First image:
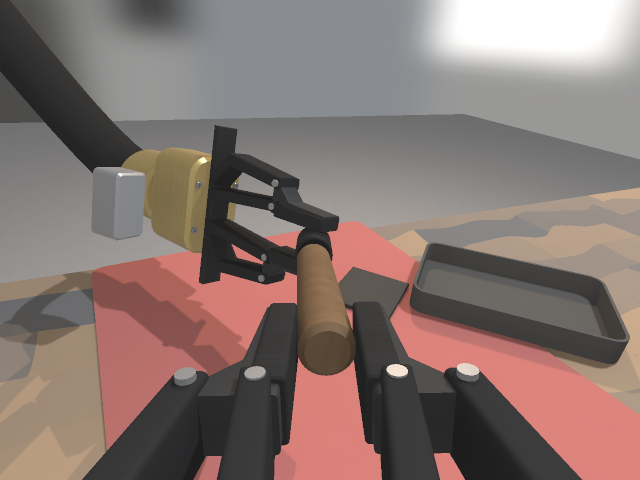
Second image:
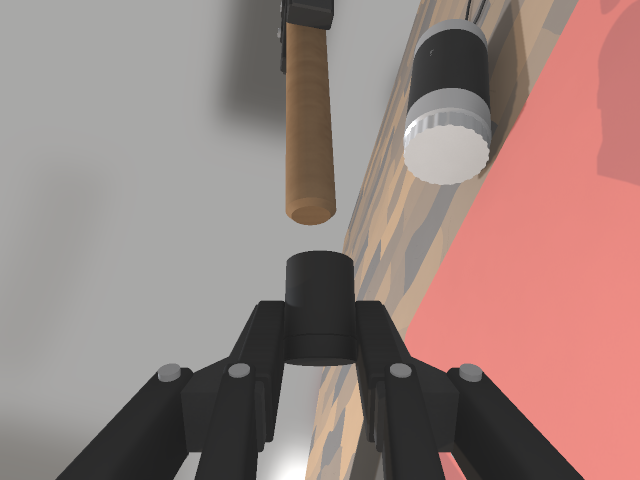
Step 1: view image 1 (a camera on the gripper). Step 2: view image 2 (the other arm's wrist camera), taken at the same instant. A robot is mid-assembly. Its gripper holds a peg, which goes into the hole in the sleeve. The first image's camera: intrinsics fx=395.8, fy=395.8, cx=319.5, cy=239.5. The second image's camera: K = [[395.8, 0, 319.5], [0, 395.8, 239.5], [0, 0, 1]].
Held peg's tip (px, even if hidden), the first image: (313, 258)
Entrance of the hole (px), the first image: (313, 255)
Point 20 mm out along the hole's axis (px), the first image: (313, 266)
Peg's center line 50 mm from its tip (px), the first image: (318, 292)
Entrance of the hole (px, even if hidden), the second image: (319, 262)
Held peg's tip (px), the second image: (311, 216)
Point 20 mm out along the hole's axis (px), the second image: (319, 207)
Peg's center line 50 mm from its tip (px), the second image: (308, 104)
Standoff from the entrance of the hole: 16.3 mm
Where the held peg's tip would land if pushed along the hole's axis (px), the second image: (310, 261)
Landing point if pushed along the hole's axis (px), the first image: (313, 250)

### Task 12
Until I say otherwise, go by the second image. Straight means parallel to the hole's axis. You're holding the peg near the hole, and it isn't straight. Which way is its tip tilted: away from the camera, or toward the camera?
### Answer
toward

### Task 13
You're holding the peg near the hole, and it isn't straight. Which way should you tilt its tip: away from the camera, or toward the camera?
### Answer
away

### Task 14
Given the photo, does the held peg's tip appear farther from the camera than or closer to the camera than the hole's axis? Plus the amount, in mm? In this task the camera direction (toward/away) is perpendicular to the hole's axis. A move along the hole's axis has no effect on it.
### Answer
Closer, 0.8 mm

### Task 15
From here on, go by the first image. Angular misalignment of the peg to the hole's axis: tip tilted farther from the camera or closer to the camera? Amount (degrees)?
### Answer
Farther, 1 deg

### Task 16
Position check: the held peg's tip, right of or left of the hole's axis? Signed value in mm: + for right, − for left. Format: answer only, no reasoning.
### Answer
-0.3
